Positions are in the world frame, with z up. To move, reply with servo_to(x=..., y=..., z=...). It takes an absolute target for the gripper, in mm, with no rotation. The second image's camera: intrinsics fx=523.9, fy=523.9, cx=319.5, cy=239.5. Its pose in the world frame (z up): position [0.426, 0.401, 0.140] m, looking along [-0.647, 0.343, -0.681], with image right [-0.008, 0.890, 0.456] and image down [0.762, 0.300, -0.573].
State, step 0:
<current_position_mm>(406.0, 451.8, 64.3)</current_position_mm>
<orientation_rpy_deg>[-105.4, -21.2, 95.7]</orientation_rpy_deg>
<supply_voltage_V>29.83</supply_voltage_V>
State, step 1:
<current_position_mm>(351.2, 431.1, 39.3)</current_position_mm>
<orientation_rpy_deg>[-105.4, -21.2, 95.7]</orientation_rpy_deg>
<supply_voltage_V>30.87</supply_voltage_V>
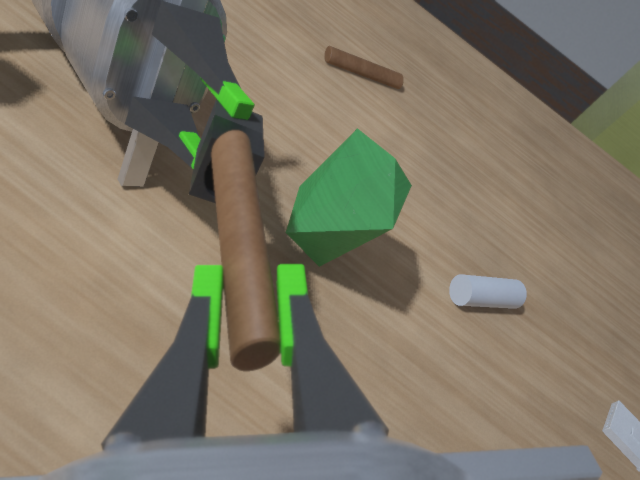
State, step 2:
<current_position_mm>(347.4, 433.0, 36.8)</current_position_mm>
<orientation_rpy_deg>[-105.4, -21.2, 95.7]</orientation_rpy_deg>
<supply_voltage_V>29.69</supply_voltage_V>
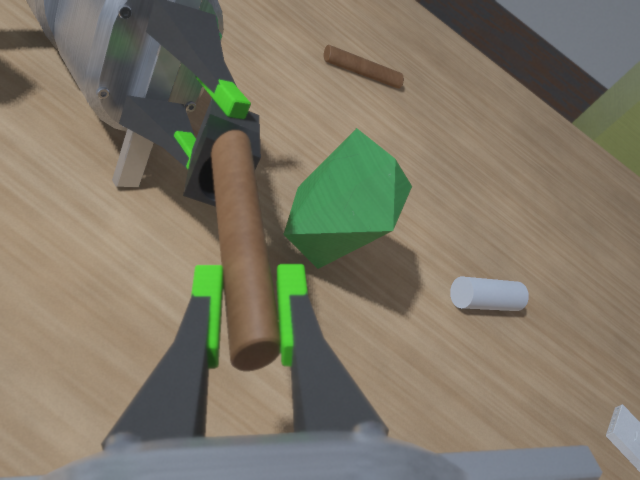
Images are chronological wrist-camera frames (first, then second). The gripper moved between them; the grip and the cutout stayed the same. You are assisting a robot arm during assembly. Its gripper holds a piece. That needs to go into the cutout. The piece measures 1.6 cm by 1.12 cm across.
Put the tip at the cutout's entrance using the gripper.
servo_to(x=347.2, y=434.2, z=24.3)
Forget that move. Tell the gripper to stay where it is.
servo_to(x=347.4, y=433.0, z=36.8)
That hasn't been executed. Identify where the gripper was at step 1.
(351.2, 431.1, 39.3)
